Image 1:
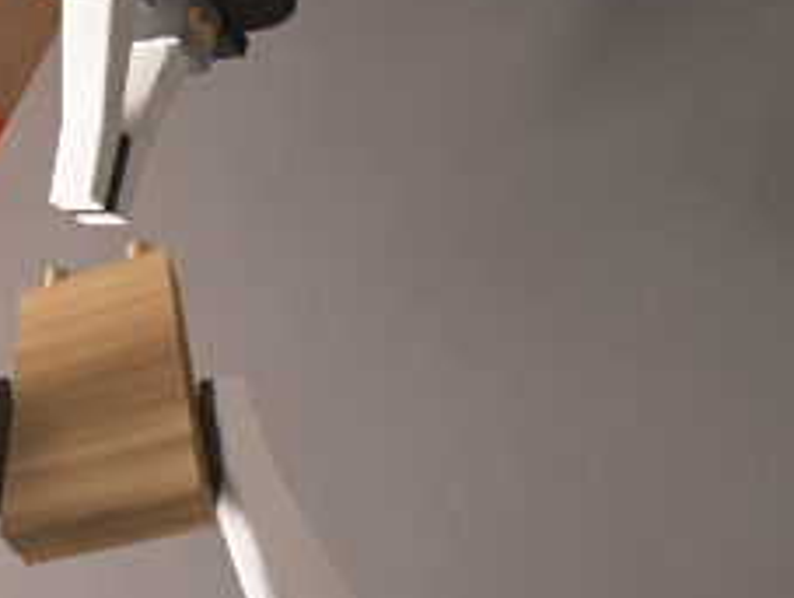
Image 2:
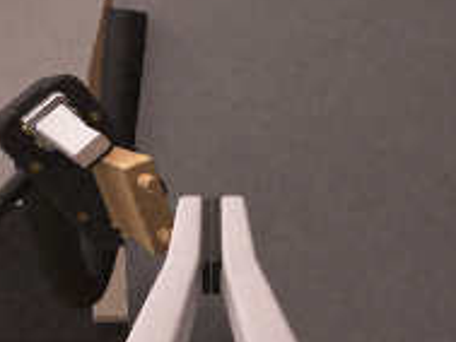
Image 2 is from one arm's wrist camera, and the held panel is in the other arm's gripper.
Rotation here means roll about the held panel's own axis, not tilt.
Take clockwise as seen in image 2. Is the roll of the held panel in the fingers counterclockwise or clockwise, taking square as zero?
clockwise
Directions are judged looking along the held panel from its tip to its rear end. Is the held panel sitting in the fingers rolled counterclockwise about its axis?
no
